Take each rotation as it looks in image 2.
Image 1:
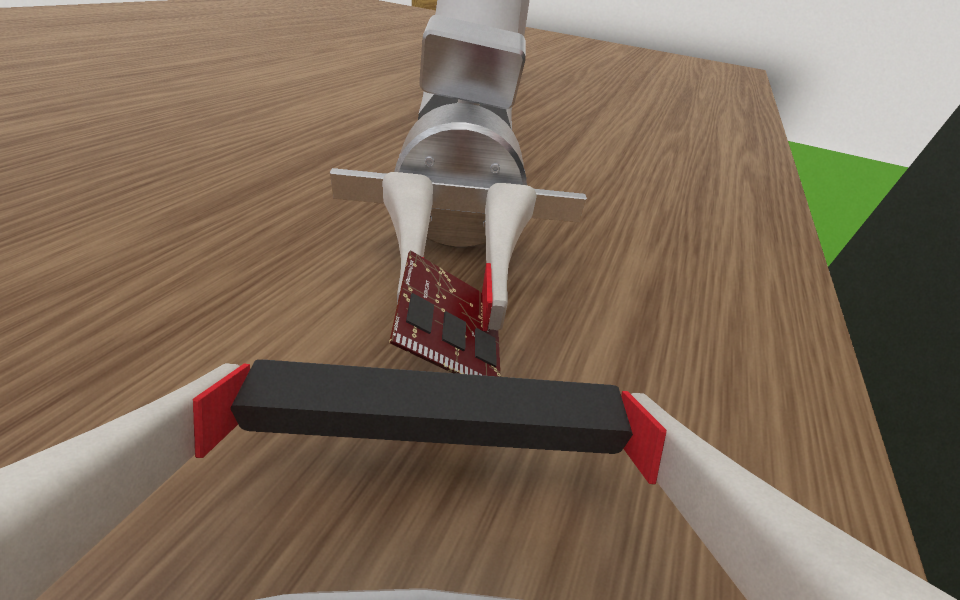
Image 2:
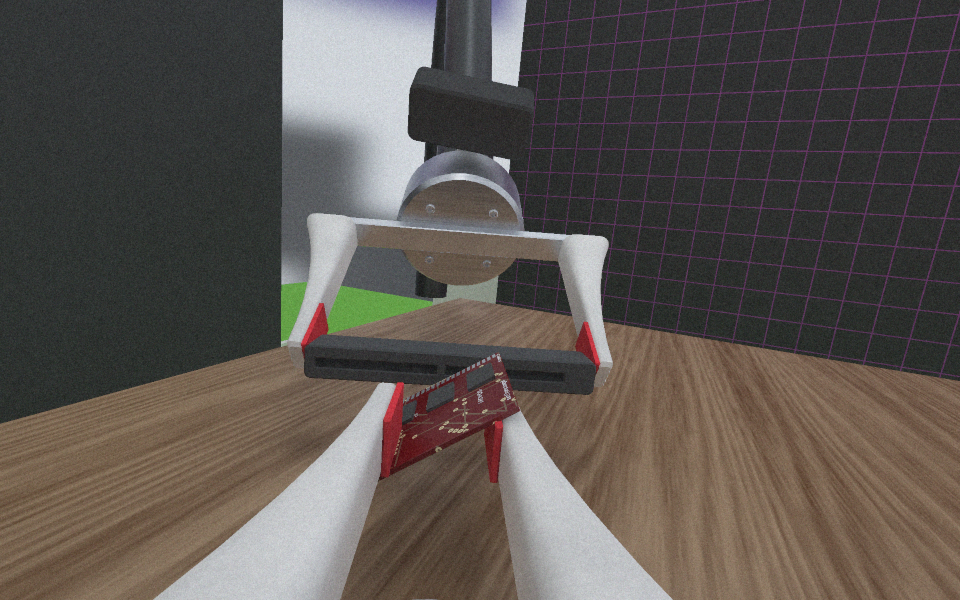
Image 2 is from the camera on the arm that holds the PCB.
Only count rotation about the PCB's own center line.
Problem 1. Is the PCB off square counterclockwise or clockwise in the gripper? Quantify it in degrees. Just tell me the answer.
Counterclockwise, 31.5°
